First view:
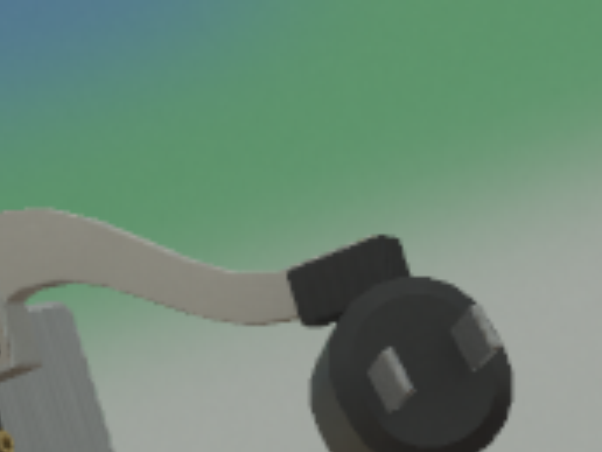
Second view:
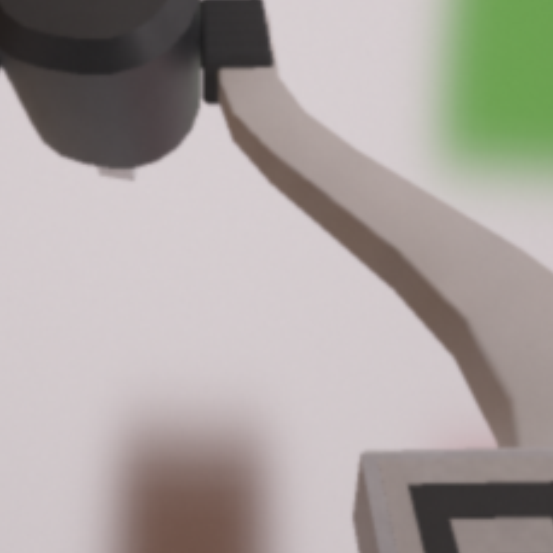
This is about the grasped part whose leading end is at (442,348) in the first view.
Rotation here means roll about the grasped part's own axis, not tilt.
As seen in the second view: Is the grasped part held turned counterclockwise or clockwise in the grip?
clockwise
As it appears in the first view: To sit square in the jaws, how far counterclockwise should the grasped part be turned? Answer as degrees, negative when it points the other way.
-11
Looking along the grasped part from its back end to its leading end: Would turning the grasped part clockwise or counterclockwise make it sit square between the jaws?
counterclockwise
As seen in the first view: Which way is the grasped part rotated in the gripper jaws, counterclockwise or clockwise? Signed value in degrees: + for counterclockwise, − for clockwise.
11
